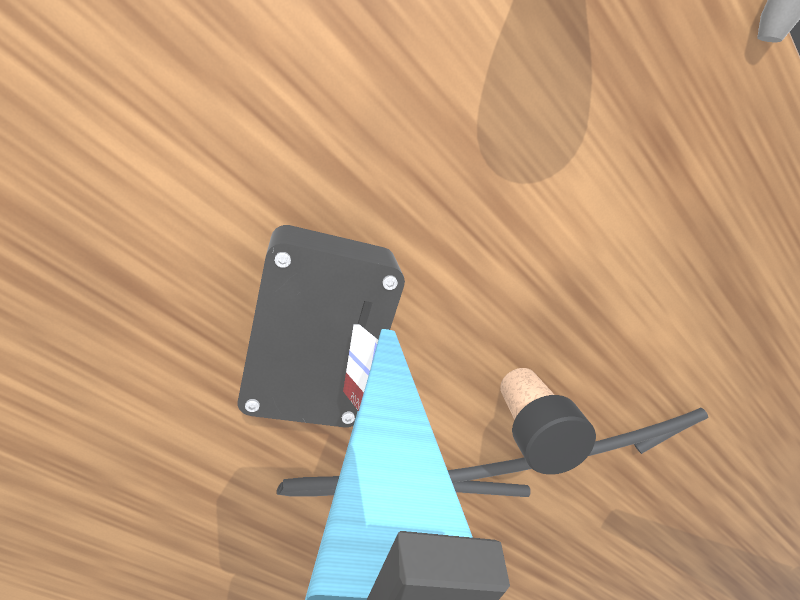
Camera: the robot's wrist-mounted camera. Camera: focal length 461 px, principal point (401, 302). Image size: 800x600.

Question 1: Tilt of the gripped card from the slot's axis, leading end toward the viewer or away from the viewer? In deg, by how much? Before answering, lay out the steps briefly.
Leading end at (351, 358)
10 mm back along its center line: (361, 369)
If it were straight, that would be at (353, 374)
The difference has a component of 3.4 px toward the viewer
At about 2.6 px/mm, that's 3.4 / 2.6 = 1.3 mm
Its rear end leans asin(1.3 / 10) = 7° that way, so its leading end points away from the viewer
Answer: Away, 7°

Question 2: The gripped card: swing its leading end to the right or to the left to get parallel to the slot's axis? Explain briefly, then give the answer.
Leading end at (351, 358)
10 mm back along its center line: (361, 369)
If it were straight, that would be at (353, 374)
The difference has a component of 9.0 px to the right
At about 3.14 px/mm, that's 9.0 / 3.14 = 2.9 mm
Its rear end leans asin(2.9 / 10) = 17° that way, so its leading end points to the left
Answer: Right

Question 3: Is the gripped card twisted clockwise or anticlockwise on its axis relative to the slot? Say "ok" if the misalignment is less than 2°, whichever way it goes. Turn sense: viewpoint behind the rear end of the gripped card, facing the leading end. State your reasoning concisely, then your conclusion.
Across its leading end, its midline runs from (345, 391) to (356, 324)
Matched to the slot, that would run from (344, 391) to (358, 324)
So it's rolled about 3° anticlockwise
Answer: Anticlockwise

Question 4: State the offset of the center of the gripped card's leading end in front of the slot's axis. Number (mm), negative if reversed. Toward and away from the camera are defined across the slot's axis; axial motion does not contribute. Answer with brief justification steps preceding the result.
Leading end at (351, 358), slot at (359, 331)
Gap along the axis ≈ 13.6 mm
Pushed straight in, it lands at (348, 338)
Its miss has a component of 4.4 px away from the viewer
Scale that way ≈ 2.38 px/mm
Offset = 4.4 / 2.38 = 1.8 mm
Answer: -1.8
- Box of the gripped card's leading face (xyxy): [342, 324, 359, 391]
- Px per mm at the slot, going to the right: 2.8
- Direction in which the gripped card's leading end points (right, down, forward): [-0.43, -0.24, 0.87]
